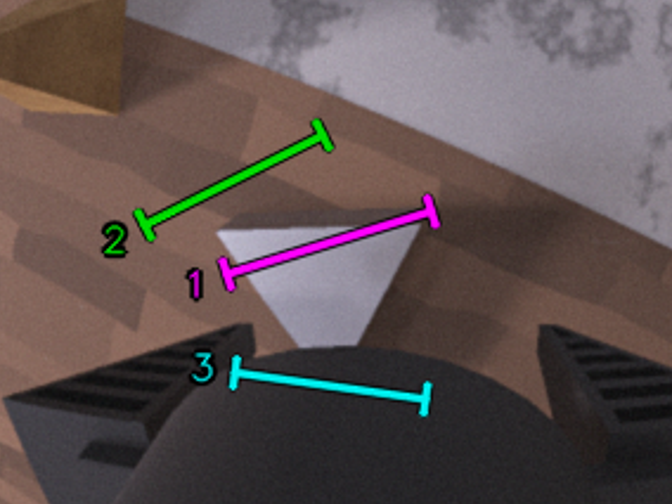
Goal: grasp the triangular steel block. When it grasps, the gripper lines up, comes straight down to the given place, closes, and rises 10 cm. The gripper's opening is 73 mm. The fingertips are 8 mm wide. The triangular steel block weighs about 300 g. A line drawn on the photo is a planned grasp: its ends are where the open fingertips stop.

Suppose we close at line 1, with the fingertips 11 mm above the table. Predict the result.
It's held firmly, and lifts cleanly.
